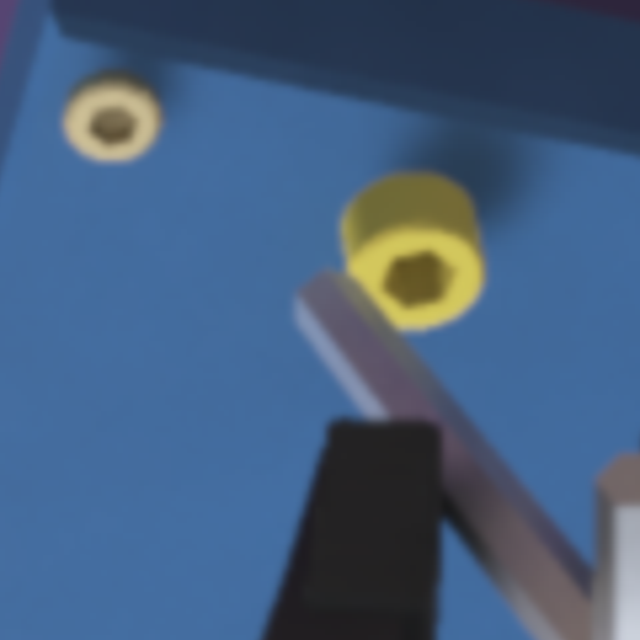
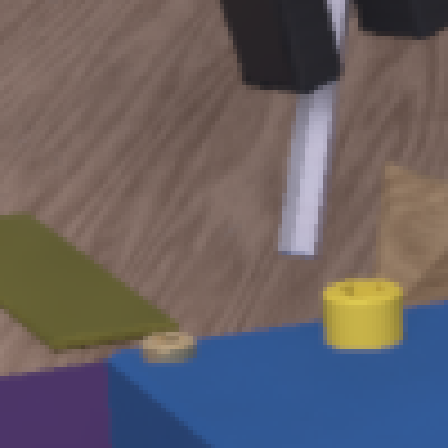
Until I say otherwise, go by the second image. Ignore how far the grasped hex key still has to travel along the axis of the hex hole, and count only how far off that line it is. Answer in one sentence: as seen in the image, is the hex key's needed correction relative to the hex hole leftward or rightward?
Its needed correction is rightward.

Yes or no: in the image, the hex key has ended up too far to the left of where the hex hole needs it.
Yes

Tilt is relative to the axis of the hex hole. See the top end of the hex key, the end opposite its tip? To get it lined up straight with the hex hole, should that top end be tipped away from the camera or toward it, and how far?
Toward the camera, 15.9 degrees.

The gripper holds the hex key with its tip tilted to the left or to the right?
The tip is tilted to the left.

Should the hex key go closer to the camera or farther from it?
Farther
